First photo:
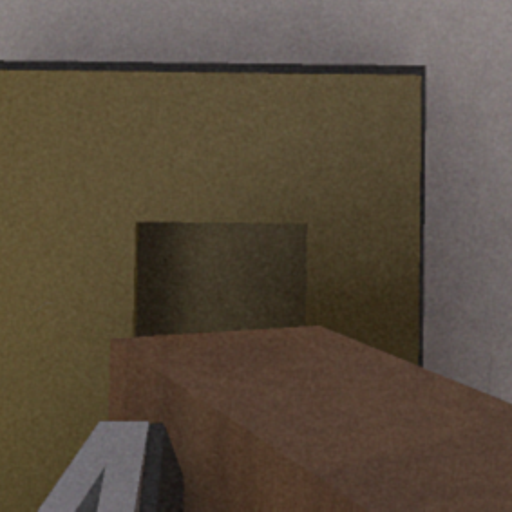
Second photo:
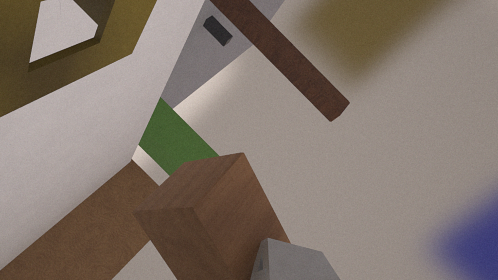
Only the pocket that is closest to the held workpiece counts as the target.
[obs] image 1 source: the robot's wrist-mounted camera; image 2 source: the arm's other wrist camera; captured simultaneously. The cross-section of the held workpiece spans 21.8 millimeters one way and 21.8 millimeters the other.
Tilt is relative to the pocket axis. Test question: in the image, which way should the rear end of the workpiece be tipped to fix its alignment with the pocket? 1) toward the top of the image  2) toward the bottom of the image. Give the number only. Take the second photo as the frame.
1
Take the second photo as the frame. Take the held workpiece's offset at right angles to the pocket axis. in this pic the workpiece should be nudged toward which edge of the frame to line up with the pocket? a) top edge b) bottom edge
a
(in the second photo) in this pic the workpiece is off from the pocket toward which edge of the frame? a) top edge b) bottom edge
b
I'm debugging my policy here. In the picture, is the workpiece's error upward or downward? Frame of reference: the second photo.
Downward
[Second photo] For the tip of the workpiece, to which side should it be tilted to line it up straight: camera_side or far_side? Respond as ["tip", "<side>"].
["tip", "far_side"]
